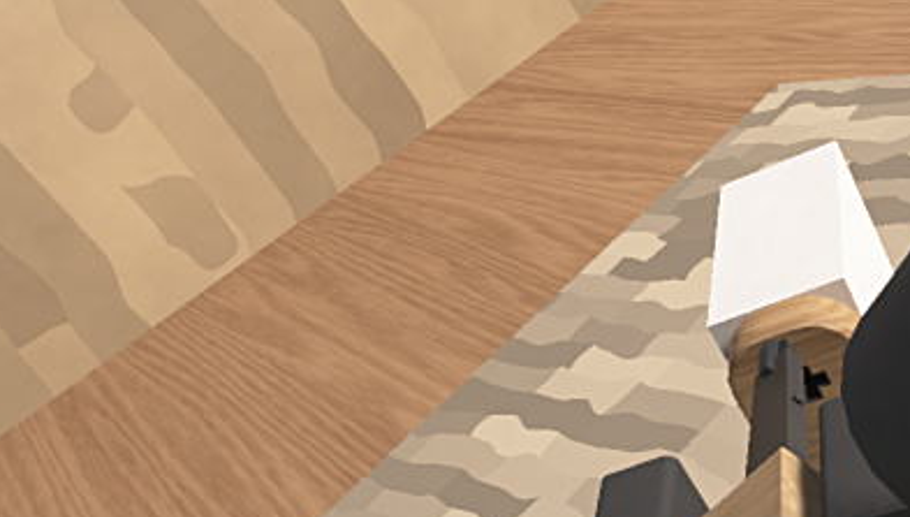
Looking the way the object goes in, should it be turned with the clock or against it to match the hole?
With it
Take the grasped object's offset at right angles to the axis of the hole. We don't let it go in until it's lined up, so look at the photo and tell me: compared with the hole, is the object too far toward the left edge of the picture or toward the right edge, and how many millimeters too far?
Toward the left edge, 3.9 mm
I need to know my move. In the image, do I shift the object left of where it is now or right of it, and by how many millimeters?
Right of it, 3.9 mm
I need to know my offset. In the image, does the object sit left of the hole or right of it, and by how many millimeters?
Left of it, 3.9 mm
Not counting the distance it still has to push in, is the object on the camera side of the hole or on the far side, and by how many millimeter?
On the camera side, 8.0 mm.
